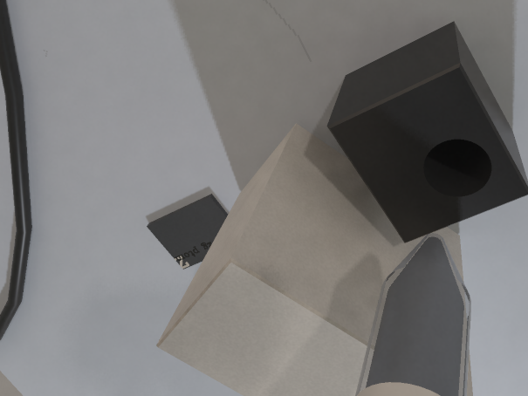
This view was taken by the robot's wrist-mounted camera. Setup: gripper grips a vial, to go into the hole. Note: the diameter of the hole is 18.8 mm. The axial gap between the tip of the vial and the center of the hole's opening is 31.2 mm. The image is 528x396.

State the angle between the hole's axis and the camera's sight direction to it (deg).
33 degrees
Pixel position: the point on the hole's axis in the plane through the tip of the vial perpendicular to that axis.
[464, 247]
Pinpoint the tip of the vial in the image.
[434, 240]
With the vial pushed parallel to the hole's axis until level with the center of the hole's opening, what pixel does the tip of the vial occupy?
[432, 163]
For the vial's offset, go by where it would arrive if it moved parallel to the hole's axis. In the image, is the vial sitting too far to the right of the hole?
No
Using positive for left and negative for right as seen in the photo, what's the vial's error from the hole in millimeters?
+7 mm
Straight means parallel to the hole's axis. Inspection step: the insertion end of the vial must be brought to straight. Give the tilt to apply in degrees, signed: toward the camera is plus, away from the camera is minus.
-3°
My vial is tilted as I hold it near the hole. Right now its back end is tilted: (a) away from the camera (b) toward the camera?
a
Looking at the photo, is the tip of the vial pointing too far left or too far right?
It's pointing too far right.
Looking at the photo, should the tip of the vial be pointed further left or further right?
It should be pointed further left.
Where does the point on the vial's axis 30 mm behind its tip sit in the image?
[415, 366]
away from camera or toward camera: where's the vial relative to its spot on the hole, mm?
toward camera, 2 mm
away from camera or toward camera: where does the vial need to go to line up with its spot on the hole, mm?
away from camera, 2 mm
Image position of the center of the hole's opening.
[457, 168]
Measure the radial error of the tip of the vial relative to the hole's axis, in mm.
7 mm
